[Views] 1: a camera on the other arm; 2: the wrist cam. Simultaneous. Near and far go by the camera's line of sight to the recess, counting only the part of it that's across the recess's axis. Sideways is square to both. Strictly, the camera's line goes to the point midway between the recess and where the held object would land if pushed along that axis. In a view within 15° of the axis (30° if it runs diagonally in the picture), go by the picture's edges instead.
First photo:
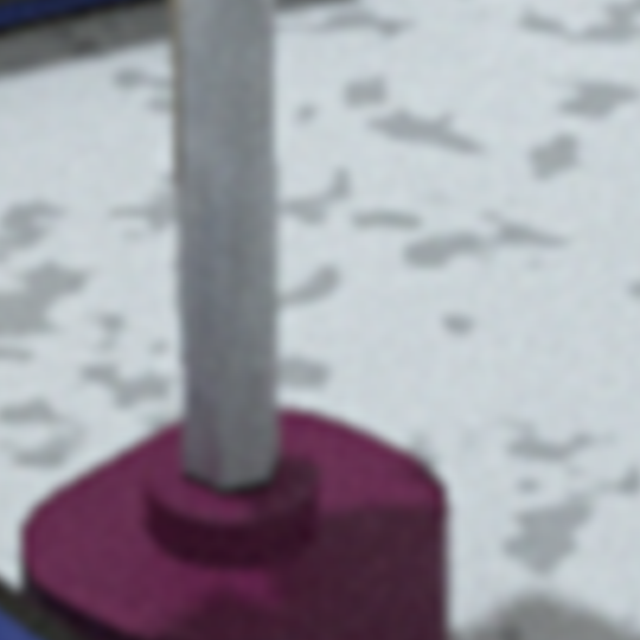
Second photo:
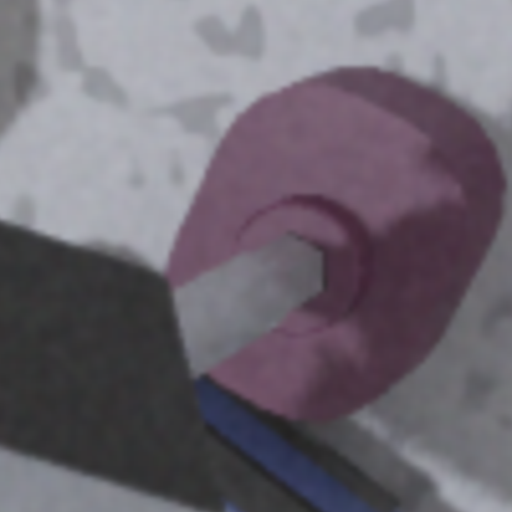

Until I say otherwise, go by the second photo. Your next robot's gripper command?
It's lined up and straight, so push it straight in.

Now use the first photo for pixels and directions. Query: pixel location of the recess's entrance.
(231, 468)

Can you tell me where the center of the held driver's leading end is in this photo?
(231, 466)

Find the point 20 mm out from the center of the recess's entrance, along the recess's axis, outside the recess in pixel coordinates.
(227, 225)

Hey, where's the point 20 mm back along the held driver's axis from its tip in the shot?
(226, 222)

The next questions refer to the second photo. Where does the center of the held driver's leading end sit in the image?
(291, 270)

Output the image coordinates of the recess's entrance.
(292, 270)

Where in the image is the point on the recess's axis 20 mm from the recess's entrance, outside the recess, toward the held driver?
(214, 317)

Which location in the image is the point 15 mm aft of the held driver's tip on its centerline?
(233, 304)

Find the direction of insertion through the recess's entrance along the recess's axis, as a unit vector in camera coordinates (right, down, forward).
[0.49, -0.29, 0.82]

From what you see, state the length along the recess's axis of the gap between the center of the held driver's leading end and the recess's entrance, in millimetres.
0 mm

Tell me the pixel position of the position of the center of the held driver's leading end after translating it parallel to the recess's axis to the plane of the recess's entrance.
(292, 269)

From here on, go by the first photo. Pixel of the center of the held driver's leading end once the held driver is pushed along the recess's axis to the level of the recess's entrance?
(231, 468)
